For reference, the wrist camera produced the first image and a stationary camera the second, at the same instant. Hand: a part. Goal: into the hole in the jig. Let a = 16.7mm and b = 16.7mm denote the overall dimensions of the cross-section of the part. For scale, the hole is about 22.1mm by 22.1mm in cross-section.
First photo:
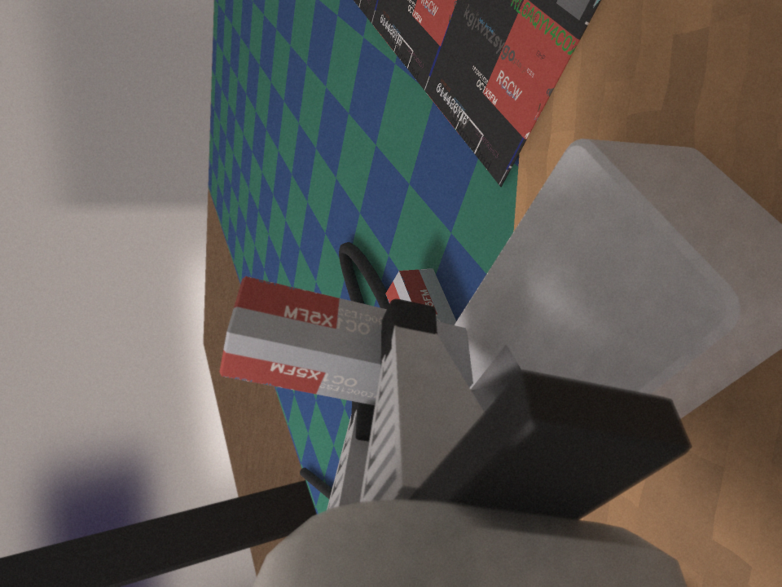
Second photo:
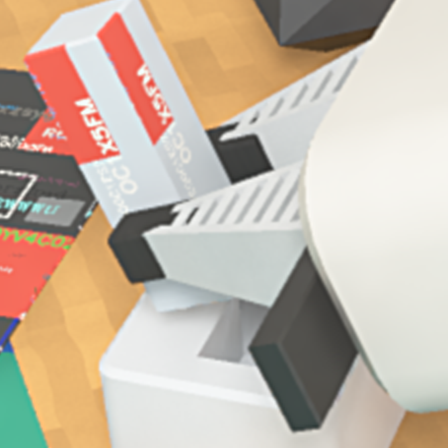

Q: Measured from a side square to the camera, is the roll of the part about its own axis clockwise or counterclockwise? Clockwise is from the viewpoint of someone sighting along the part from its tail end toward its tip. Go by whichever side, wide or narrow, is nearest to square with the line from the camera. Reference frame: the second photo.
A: clockwise
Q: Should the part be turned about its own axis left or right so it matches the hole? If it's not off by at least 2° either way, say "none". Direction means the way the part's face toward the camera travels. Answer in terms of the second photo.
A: none
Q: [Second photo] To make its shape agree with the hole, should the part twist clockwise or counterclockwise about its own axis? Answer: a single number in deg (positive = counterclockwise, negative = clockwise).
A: 0
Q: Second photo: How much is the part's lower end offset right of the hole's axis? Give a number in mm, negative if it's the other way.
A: -10.3
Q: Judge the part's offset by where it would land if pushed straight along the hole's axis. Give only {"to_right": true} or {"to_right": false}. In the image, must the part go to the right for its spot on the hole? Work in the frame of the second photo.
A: {"to_right": true}
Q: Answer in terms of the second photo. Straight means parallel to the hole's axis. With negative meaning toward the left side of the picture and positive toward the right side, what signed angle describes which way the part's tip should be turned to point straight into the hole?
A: -20°
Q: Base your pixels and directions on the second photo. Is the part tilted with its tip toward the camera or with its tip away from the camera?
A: It's tilted 11° with its tip toward the camera.
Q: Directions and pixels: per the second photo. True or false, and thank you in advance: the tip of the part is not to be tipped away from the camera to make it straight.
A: False
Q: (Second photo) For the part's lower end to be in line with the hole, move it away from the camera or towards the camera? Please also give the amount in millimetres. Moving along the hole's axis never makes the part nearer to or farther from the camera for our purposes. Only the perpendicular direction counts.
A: towards, 4.4 mm
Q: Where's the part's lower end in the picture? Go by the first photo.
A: (456, 373)
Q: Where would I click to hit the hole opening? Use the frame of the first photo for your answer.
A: (507, 405)
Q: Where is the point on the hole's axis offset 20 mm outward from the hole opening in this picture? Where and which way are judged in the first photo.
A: (439, 420)
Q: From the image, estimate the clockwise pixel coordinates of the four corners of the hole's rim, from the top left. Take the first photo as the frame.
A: (506, 344), (553, 423), (507, 465), (469, 390)
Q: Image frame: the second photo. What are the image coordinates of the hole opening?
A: (271, 330)
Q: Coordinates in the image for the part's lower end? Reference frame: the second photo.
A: (212, 282)
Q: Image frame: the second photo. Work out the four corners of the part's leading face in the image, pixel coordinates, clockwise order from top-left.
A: (193, 267), (260, 253), (231, 299), (163, 312)
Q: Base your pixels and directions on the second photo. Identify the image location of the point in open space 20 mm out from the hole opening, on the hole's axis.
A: (263, 245)
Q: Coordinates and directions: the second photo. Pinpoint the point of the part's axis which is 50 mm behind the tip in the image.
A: (94, 56)
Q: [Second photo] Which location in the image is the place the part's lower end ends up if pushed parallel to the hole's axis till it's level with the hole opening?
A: (216, 321)
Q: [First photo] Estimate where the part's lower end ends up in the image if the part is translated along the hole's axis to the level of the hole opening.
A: (486, 368)
